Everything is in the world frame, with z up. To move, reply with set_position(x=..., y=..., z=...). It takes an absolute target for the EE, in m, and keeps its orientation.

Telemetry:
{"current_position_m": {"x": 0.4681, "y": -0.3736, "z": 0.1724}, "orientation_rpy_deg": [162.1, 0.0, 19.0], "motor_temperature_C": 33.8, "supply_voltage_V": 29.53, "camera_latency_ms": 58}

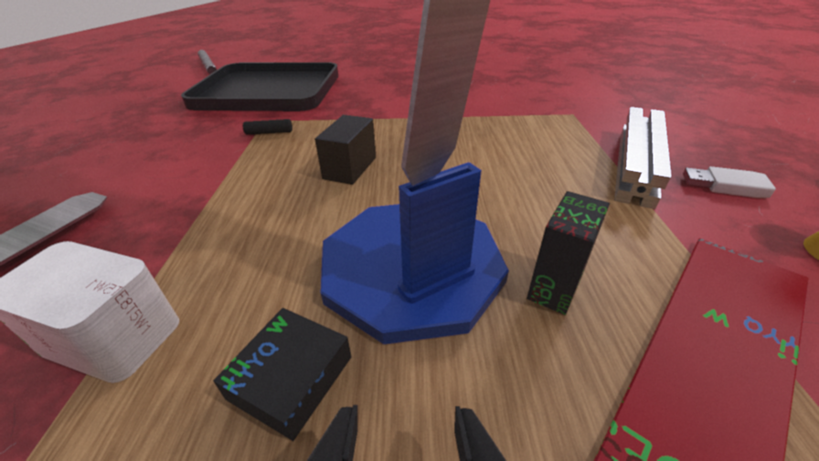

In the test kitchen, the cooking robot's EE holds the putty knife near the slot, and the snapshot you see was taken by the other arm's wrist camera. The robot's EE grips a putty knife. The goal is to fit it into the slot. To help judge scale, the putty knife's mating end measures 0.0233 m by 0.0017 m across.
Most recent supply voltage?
29.53 V

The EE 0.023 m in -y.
set_position(x=0.4681, y=-0.3966, z=0.1724)
